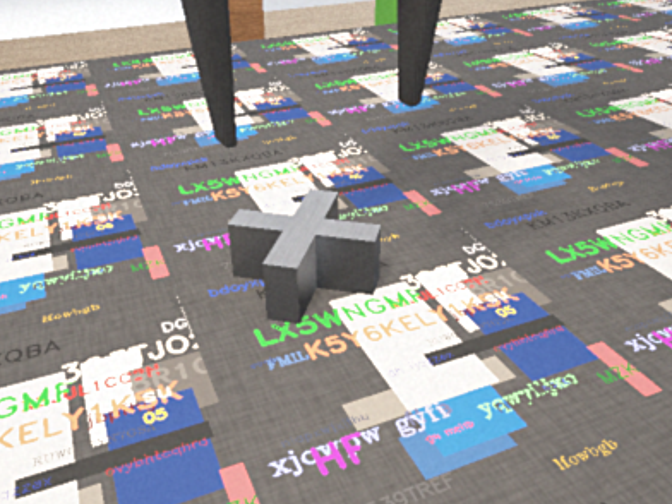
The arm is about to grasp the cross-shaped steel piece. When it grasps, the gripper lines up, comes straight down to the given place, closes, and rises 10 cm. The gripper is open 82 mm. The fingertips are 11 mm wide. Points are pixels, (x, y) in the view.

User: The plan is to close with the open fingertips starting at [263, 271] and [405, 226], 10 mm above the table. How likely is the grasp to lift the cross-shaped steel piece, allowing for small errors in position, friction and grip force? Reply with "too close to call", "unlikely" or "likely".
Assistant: likely
